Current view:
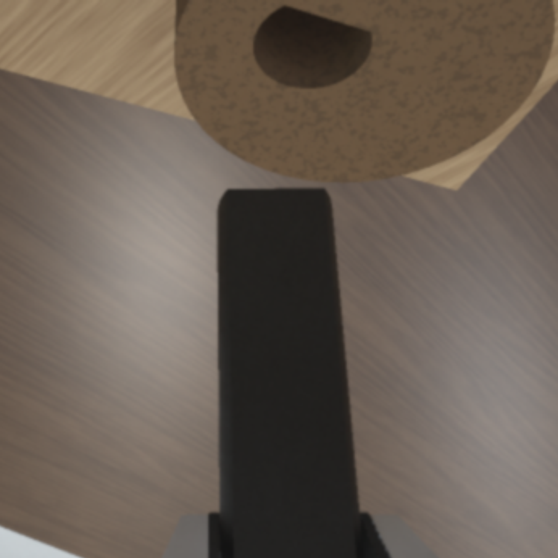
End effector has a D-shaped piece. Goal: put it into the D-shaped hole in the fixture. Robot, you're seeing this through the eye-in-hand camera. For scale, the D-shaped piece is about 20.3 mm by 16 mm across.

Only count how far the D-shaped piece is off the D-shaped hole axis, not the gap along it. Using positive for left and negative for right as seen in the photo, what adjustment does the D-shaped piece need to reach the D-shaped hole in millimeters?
-8.0 mm
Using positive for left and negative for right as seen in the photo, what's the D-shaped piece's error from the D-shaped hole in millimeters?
+8.0 mm
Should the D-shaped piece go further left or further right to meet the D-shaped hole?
right
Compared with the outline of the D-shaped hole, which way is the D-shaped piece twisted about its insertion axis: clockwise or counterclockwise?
It's twisted counterclockwise.
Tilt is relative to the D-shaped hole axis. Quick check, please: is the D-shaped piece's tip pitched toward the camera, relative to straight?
No
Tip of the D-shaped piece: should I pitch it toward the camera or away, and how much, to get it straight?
Toward, 7°
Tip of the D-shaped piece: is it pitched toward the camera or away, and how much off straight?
Away, 7°
